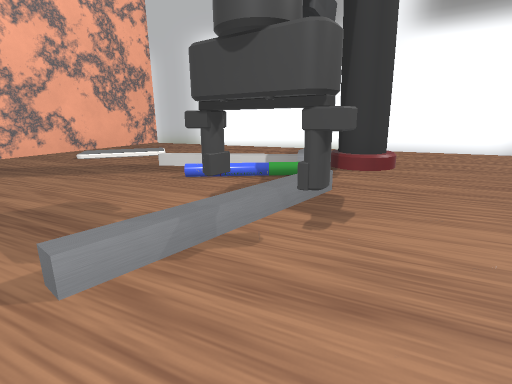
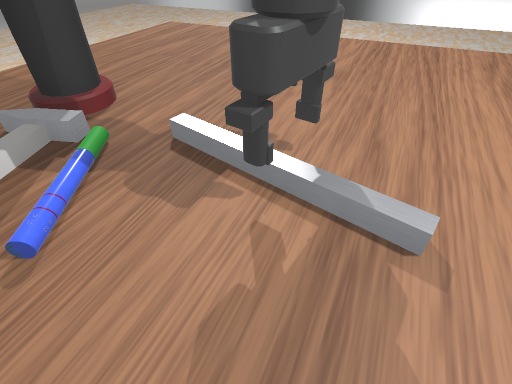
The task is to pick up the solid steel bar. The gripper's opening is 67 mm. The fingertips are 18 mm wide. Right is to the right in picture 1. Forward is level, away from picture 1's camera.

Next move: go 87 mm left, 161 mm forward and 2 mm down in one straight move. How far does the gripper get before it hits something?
All the way
